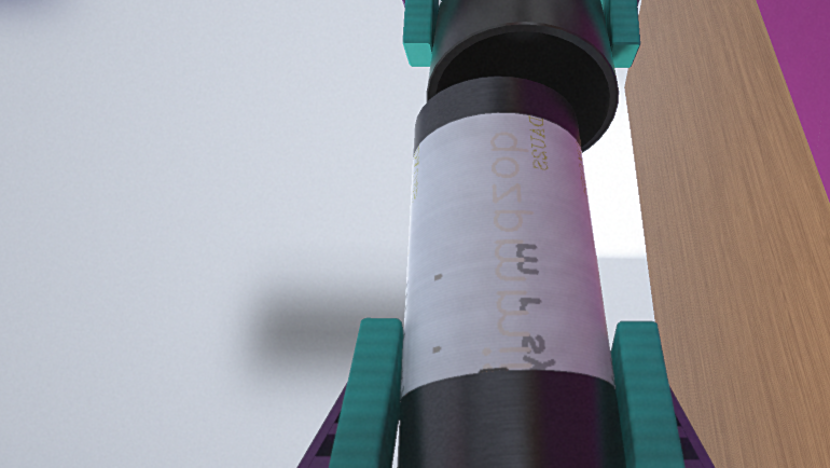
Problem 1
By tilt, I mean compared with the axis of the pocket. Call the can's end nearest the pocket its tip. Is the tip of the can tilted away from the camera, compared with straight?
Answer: No
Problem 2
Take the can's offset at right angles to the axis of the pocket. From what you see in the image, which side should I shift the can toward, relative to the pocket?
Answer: The right
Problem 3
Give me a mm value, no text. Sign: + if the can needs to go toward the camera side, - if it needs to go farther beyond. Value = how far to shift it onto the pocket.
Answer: 3
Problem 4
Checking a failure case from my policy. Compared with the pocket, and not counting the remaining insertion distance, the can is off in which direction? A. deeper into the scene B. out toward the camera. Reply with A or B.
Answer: A
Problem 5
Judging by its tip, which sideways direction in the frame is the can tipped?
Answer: Left
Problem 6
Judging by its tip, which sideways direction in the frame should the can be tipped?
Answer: Right
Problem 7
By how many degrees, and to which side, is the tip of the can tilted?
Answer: 2.6° to the left
